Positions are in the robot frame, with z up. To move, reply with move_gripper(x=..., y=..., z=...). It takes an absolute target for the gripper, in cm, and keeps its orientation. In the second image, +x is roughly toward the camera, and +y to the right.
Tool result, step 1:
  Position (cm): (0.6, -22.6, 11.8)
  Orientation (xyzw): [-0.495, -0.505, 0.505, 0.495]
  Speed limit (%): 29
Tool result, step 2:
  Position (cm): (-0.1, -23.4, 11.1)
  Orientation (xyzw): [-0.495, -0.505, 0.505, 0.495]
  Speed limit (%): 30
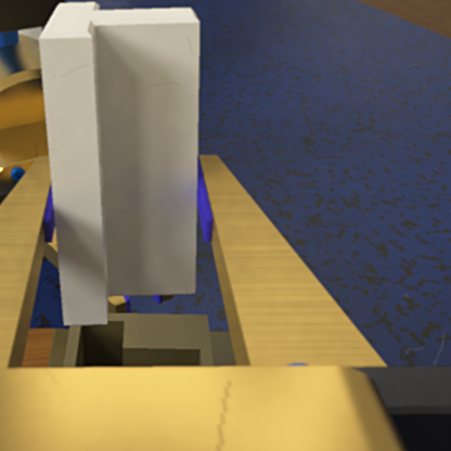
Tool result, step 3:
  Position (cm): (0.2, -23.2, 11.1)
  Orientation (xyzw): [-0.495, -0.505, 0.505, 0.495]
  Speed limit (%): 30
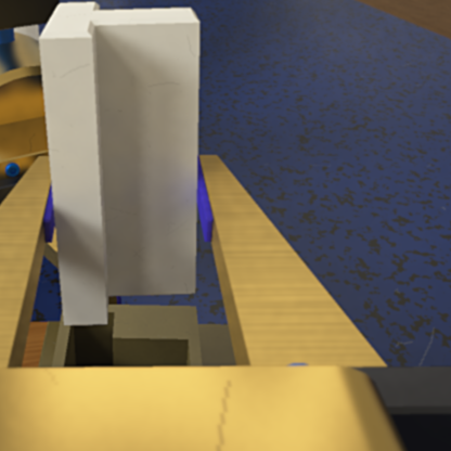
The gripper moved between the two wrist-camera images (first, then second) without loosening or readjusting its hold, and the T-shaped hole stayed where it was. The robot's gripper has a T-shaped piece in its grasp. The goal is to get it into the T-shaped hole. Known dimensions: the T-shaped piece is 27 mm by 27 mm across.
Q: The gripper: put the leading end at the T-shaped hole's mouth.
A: move_gripper(x=0.3, y=-23.3, z=9.0)

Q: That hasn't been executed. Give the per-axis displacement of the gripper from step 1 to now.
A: (-0.4, -0.6, -0.7)
